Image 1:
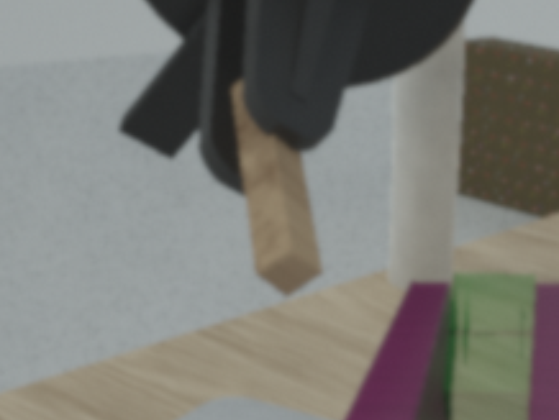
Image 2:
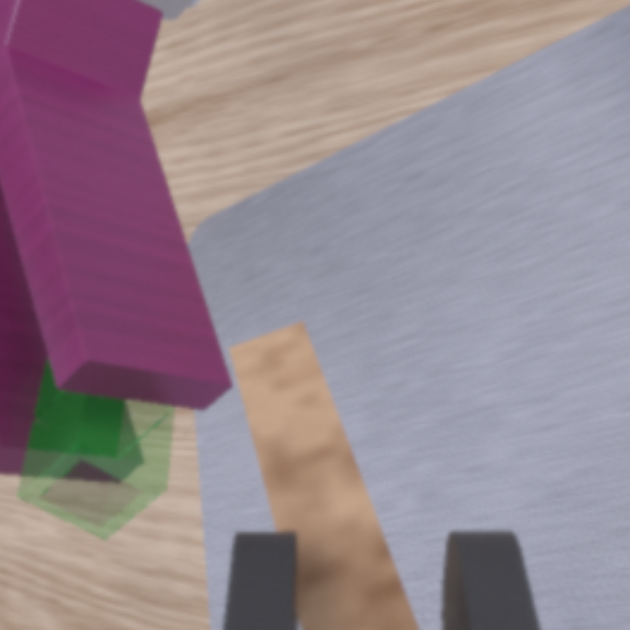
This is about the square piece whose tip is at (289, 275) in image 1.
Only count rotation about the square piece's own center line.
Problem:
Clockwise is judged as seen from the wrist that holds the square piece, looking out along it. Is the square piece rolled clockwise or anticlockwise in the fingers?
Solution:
Anticlockwise

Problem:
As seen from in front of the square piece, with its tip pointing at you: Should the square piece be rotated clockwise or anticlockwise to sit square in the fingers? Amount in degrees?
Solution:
Anticlockwise, 17°

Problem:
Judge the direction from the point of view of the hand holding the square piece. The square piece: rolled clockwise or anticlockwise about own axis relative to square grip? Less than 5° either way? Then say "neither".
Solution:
Anticlockwise
